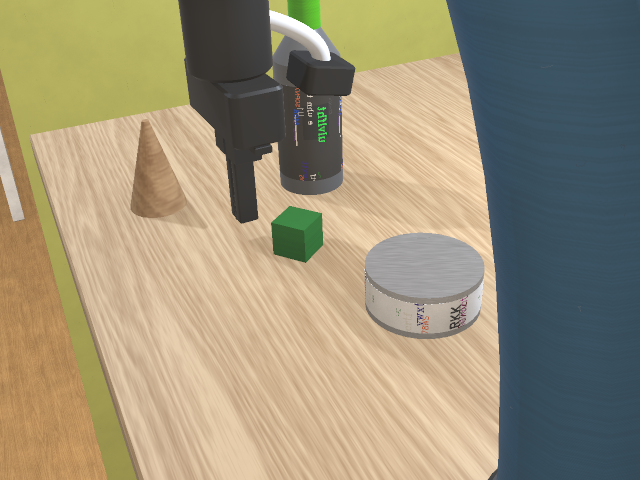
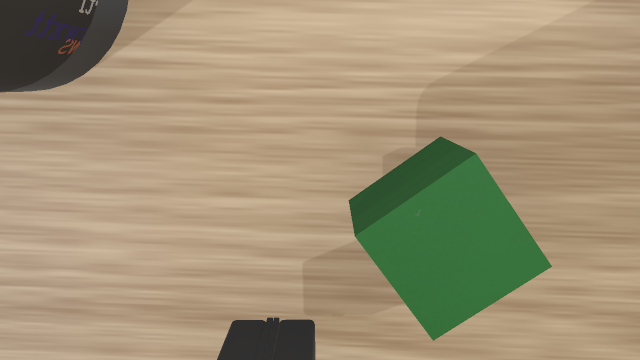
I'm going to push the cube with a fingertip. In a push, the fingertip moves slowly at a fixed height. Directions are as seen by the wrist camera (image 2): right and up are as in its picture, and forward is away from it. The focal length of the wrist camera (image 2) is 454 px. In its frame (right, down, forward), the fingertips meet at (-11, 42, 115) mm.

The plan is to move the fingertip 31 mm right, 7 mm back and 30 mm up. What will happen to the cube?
It slides, and turns clockwise by about 30° (seen from above).
